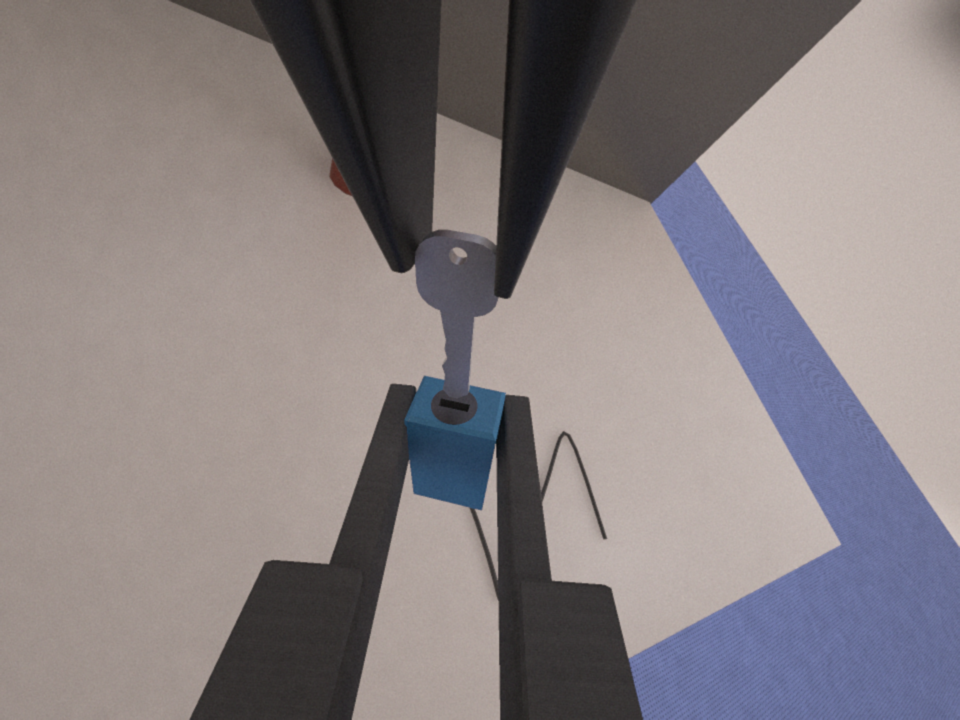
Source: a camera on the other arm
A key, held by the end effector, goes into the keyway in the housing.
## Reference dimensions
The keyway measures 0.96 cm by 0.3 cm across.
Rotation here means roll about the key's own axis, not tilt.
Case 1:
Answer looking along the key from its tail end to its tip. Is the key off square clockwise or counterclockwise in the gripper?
Counterclockwise

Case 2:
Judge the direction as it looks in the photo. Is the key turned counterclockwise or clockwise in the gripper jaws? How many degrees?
Counterclockwise, 5 degrees

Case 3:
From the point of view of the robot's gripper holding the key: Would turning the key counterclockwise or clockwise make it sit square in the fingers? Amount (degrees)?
Clockwise, 5 degrees

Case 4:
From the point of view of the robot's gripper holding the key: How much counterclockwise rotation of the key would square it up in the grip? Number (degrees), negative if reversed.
-5
